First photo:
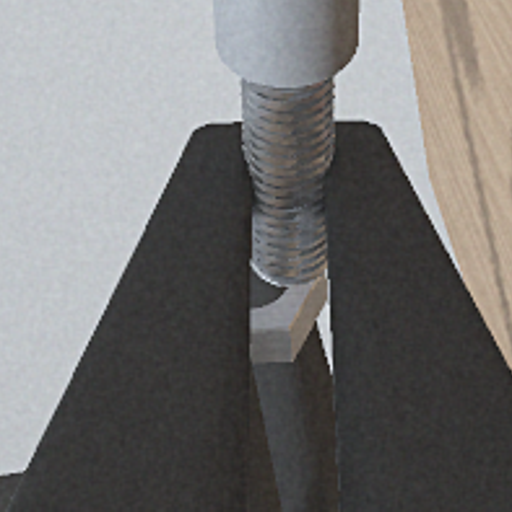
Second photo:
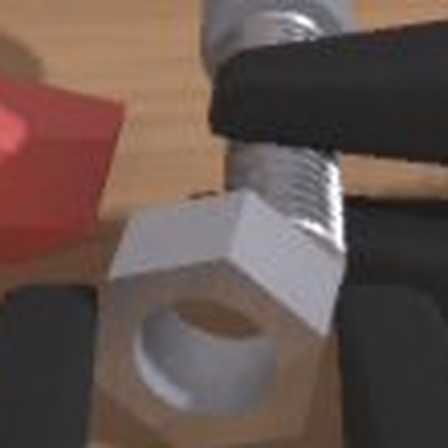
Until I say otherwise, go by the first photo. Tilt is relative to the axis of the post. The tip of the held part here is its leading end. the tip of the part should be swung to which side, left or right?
right
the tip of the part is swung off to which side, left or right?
left
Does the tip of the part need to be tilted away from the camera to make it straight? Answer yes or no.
yes
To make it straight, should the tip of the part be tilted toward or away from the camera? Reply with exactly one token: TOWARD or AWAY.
AWAY
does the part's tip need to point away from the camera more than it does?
yes
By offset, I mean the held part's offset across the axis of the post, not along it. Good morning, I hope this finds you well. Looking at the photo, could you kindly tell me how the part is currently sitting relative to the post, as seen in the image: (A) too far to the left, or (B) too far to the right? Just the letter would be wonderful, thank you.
A
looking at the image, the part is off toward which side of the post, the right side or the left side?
the left side
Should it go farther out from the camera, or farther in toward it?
Farther in toward the camera, 6 mm.
